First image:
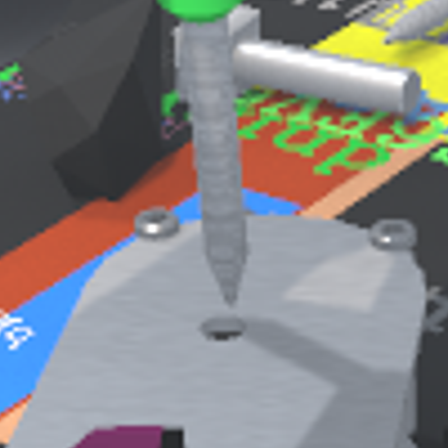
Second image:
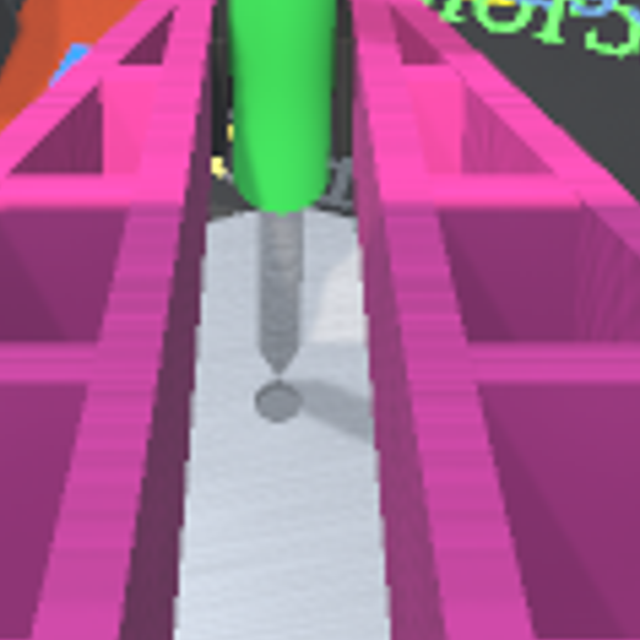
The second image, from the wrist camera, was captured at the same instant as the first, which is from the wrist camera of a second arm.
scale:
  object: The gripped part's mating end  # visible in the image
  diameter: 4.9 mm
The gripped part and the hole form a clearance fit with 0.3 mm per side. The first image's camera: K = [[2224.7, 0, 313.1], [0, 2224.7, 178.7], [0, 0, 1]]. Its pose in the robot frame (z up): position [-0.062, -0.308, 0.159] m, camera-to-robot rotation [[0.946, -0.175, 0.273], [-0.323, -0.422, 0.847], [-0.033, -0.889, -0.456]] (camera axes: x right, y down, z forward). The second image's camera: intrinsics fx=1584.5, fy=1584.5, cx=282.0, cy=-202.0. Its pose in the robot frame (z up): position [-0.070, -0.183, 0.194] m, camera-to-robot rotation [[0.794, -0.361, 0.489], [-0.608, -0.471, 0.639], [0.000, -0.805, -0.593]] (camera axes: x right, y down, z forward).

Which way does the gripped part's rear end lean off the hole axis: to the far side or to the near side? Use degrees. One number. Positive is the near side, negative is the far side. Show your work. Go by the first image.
If it were straight, the gripped part would be seen about 60° from end-on
It's seen about 54° from end-on
Its rear end leans 60 - 54 = 6° to the near side, so its bottom points to the far side
So: +6
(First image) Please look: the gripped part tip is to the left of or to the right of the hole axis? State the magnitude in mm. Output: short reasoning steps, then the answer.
Bottom at (231, 306), hole at (223, 327)
Gap along the axis ≈ 1.4 mm
Pushed straight in, it lands at (231, 316)
Its miss has a component of 8.9 px right
Scale that way ≈ 8.76 px/mm
Offset = 8.9 / 8.76 = 1.0 mm
So: right, 1.0 mm
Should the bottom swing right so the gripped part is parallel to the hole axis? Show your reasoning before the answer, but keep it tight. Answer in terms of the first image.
Bottom at (231, 306)
30 mm back along its center line: (210, 79)
If it were straight, that would be at (217, 66)
The difference has a component of 8.0 px left
At about 9.29 px/mm, that's 8.0 / 9.29 = 0.9 mm
Its rear end leans asin(0.9 / 30) = 2° that way, so its bottom points right
So: no
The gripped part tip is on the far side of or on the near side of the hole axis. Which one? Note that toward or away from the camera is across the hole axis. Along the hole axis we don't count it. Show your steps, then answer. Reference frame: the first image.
The first image: bottom at (231, 306), hole at (223, 327)
The second image: bottom at (278, 374), hole at (277, 401)
Let g be the gap along the axis, d the offset away from the first image's camera, and s the offset to the right in the first image
s ≈ 1.0 mm
In the first image it looks 2.4 mm out along the axis: 0.86 g + 0.51 d = 2.4
In the second image it looks 2.9 mm out along the axis: 0.54 g + 0.78 d + 0.31 s = 2.9
Solving: g = 1.4 mm, d = 2.4 mm
So: far side
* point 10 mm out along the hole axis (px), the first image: (219, 250)
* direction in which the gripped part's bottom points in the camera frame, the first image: [0.06, 0.84, 0.54]
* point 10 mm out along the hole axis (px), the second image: (277, 349)
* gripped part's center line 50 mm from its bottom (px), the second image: (281, 112)
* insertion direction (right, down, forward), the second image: [0.00, 0.81, 0.59]
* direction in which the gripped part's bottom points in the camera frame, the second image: [-0.01, 0.74, 0.67]
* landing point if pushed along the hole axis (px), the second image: (278, 381)
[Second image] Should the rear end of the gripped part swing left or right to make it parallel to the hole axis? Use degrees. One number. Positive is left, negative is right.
0
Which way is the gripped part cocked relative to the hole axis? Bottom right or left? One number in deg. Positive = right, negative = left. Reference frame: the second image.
0
